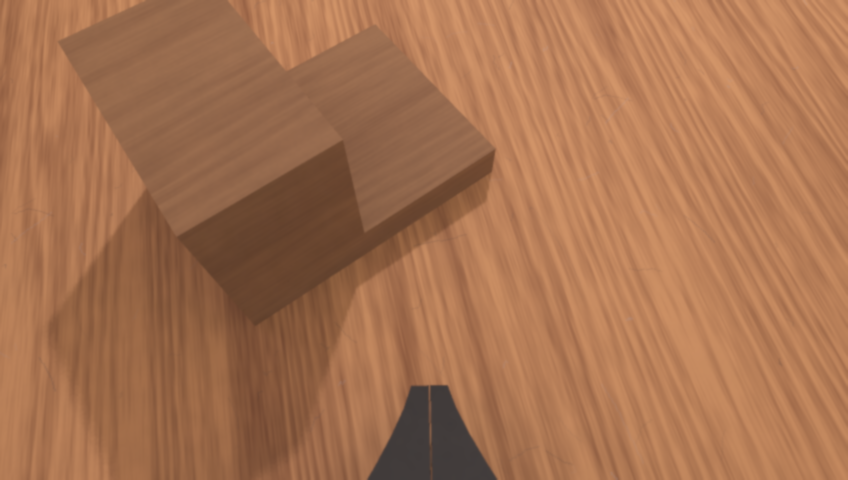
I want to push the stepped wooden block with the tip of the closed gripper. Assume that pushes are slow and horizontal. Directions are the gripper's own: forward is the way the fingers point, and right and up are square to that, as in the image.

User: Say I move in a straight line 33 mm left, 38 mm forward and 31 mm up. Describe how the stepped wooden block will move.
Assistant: It slides along with almost no turn.

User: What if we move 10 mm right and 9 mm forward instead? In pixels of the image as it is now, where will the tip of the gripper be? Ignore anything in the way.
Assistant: (476, 374)
